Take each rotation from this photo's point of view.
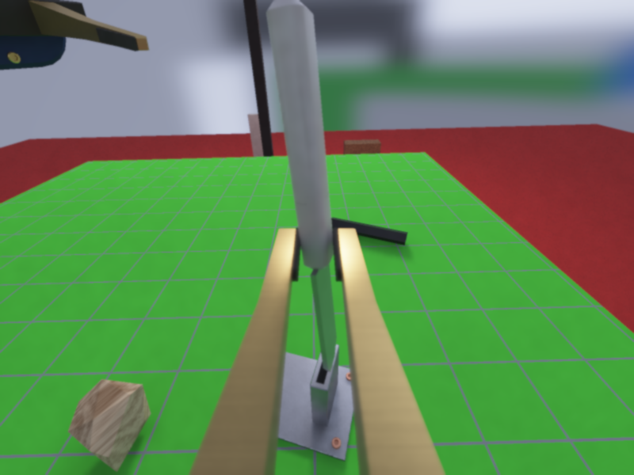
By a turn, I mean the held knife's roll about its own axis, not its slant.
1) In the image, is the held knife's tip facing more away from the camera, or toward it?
Away
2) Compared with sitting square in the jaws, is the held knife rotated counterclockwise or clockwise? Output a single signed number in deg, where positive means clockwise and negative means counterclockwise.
+16
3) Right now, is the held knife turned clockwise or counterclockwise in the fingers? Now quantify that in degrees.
Clockwise, 16 deg
